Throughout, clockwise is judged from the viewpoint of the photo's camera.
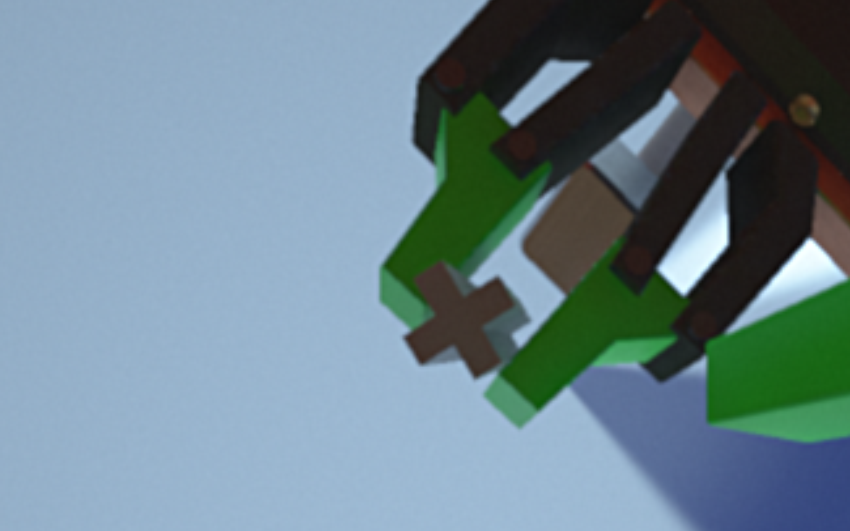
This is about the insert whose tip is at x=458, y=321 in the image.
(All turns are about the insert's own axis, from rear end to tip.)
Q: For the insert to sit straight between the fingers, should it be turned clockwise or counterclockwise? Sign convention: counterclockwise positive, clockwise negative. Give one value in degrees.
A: 16.7
